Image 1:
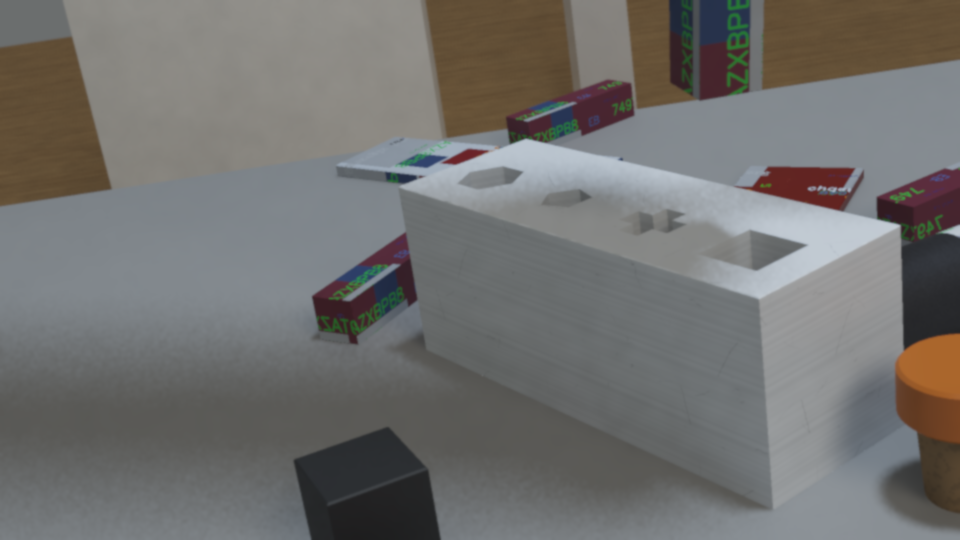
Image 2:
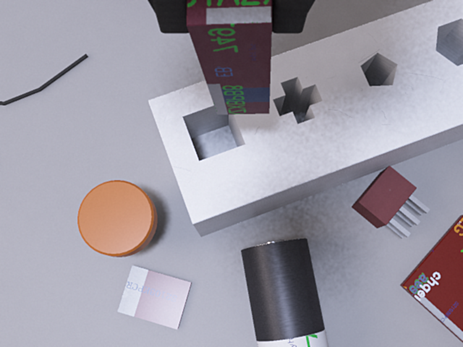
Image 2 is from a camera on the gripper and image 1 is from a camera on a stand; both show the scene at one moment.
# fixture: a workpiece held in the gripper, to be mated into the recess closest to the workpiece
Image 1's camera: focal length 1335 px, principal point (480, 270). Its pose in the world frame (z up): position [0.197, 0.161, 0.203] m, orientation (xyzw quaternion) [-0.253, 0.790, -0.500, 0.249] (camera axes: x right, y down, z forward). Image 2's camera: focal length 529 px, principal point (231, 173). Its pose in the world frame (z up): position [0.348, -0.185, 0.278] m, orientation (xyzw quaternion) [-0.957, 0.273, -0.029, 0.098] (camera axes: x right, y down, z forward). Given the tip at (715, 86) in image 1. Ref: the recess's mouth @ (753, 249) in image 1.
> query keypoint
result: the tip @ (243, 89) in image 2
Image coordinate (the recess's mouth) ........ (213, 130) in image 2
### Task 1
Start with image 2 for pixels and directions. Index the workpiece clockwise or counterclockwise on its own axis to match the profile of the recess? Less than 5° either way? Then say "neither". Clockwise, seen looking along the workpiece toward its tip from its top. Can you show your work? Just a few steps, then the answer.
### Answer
Across its tip, its midline runs from (217, 89) to (269, 88)
Matched to the recess, that would run from (219, 98) to (267, 79)
So it's rolled about 21° clockwise
So: counterclockwise

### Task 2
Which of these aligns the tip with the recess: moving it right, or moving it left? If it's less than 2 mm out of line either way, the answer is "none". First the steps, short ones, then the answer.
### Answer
Tip at (243, 89), recess at (213, 130)
Gap along the axis ≈ 43.3 mm
Pushed straight in, it lands at (240, 125)
Its miss has a component of 27.2 px right
Scale that way ≈ 2.36 px/mm
Offset = 27.2 / 2.36 = 11.5 mm
So: left

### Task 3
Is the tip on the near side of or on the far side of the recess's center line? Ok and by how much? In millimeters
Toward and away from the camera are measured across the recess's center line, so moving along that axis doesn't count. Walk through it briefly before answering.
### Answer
Image 2: tip at (243, 89), recess at (213, 130)
Image 1: tip at (715, 86), recess at (753, 249)
Let g be the gap along the axis, d the offset away from image 2's camera, and s the offset to the right in image 2
s ≈ 11.5 mm
In image 2 it looks 12.9 mm out along the axis: 0.28 g + 0.95 d - 0.09 s = 12.9
In image 1 it looks 43.6 mm out along the axis: 0.92 g - 0.18 d + 0.34 s = 43.6
Solving: g = 43.5 mm, d = 1.8 mm
So: far side, 1.8 mm

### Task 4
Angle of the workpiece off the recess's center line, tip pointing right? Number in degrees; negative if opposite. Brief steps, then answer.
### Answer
Tip at (243, 89)
50 mm back along its center line: (234, 28)
If it were straight, that would be at (247, 17)
The difference has a component of 13.0 px left
At about 3.97 px/mm, that's 13.0 / 3.97 = 3.3 mm
Its top leans asin(3.3 / 50) = 4° that way, so its tip points right
So: 4

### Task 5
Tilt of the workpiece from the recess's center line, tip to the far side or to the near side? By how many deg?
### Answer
far side, 3°

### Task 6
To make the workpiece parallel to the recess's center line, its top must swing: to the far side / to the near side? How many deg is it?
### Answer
far side, 3°
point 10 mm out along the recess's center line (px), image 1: (750, 214)
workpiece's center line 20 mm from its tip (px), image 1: (715, 12)
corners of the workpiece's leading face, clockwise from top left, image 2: (217, 65), (268, 63), (269, 113), (217, 114)
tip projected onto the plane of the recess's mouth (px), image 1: (726, 238)
